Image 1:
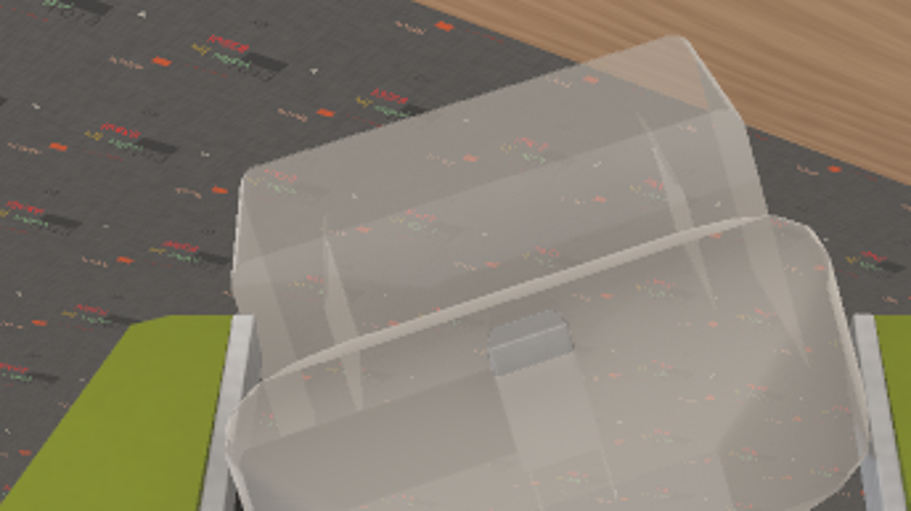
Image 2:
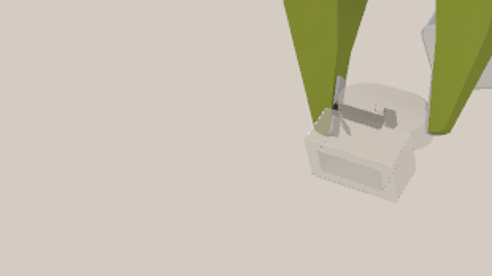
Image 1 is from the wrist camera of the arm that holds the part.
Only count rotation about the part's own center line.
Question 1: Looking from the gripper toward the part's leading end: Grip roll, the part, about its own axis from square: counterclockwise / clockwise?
Counterclockwise
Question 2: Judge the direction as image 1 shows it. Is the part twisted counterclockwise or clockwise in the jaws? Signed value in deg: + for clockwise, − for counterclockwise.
-15
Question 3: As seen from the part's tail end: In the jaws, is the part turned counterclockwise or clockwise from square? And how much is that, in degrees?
15° counterclockwise
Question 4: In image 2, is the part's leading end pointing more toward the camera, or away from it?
Toward
